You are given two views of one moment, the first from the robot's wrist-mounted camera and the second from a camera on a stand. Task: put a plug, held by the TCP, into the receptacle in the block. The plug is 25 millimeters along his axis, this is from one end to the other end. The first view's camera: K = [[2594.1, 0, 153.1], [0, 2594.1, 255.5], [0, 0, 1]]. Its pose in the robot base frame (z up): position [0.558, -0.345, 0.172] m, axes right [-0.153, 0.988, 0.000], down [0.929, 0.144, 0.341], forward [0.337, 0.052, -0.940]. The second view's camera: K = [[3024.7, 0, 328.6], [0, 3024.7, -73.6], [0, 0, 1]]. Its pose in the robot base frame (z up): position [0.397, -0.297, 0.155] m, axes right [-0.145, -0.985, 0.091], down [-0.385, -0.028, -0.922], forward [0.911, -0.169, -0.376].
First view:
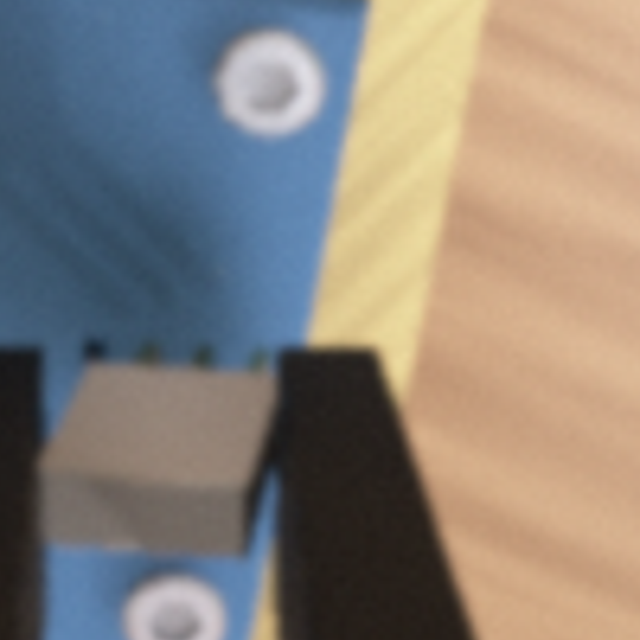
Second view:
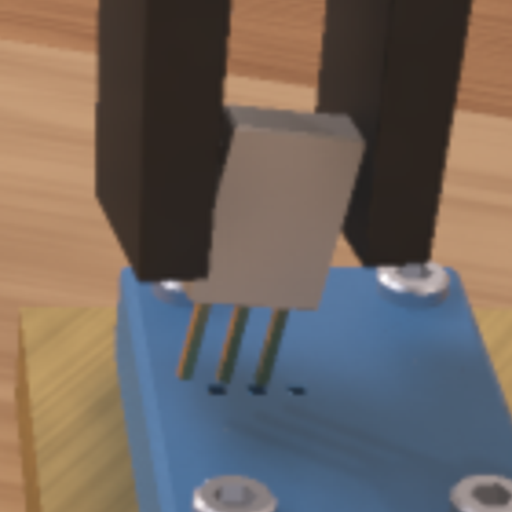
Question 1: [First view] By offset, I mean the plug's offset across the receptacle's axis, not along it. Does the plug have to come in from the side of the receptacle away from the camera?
No
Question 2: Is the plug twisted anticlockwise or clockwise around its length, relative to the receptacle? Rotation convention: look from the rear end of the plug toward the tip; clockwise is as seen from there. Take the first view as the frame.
Anticlockwise
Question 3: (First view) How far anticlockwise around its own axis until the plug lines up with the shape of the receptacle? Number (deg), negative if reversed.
-9
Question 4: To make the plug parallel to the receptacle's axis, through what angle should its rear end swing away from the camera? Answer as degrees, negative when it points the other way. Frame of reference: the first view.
2
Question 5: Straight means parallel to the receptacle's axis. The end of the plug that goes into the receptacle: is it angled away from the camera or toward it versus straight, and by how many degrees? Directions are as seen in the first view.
Away from the camera, 2°
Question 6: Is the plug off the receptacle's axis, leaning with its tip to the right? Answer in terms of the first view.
Yes
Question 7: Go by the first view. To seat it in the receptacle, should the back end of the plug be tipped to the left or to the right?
right
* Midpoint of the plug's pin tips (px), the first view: (206, 353)
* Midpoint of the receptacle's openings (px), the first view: (148, 360)
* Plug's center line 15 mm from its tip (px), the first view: (169, 445)
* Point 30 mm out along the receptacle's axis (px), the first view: (147, 575)
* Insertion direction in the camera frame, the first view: [0.00, -0.34, 0.94]
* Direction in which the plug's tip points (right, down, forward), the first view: [0.16, -0.32, 0.94]
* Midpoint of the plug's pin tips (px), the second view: (222, 379)
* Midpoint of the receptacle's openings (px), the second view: (257, 388)
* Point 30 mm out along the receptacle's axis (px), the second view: (287, 73)
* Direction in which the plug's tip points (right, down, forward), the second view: [-0.25, 0.91, 0.34]
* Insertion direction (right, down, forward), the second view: [-0.09, 0.92, 0.38]
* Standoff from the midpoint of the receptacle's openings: 0.0020 m
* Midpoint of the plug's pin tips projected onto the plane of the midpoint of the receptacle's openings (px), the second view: (220, 399)
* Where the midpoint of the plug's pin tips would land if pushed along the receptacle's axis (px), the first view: (205, 341)
